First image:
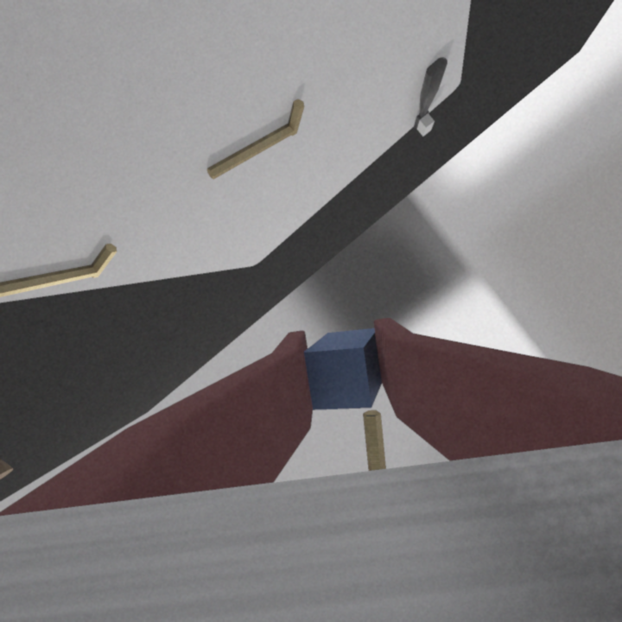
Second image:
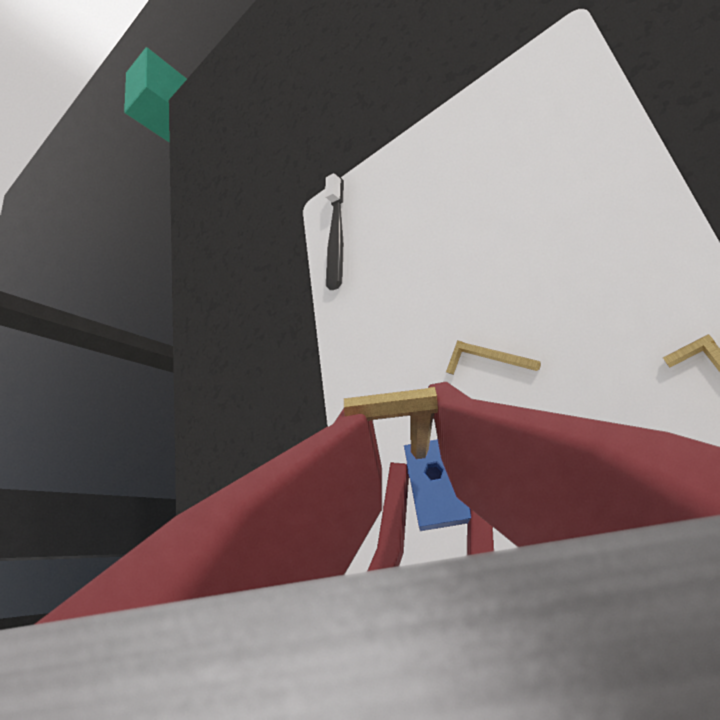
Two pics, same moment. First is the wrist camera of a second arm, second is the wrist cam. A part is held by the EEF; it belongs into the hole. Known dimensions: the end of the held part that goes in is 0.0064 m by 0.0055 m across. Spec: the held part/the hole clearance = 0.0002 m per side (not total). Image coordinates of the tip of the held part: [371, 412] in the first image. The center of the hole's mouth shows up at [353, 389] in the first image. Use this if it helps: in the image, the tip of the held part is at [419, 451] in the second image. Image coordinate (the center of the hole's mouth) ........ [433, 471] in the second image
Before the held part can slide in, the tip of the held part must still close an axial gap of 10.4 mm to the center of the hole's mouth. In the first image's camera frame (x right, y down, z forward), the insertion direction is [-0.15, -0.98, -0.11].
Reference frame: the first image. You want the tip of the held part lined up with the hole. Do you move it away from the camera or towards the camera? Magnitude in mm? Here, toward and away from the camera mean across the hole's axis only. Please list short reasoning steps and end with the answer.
Tip at [371, 412], hole at [353, 389]
Gap along the axis ≈ 10.4 mm
Pushed straight in, it lands at [367, 383]
Its miss has a component of 4.1 px away from the camera
Scale that way ≈ 0.9 px/mm
Offset = 4.1 / 0.9 = 4.6 mm
Answer: 4.6 mm towards

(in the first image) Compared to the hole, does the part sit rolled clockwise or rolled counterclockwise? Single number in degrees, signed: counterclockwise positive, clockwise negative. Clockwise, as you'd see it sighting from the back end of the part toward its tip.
-3
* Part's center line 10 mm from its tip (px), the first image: [374, 440]
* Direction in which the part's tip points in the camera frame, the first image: [-0.11, -0.99, -0.10]
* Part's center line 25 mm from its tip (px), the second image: [420, 432]
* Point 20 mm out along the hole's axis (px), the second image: [434, 458]
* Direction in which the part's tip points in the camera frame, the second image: [0.10, 0.39, 0.91]
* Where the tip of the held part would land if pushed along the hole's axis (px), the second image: [420, 457]

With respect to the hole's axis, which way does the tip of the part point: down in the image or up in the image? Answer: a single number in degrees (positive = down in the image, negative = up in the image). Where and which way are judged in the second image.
-1
